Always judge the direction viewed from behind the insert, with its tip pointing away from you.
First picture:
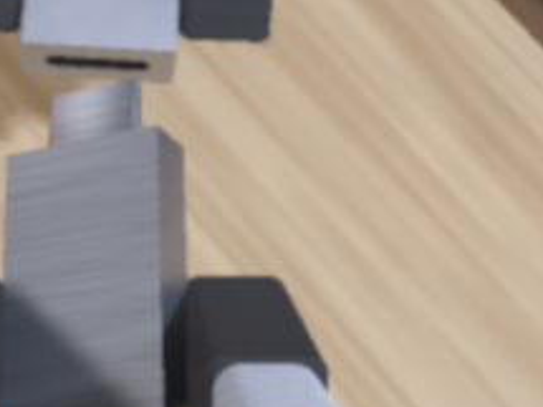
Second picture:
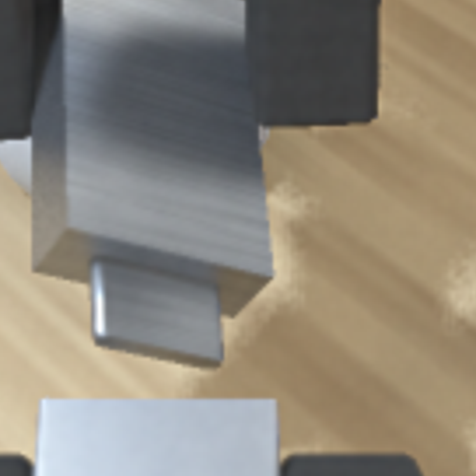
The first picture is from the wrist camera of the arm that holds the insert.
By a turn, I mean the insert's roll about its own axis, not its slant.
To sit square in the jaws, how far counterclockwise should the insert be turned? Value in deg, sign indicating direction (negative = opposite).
-28
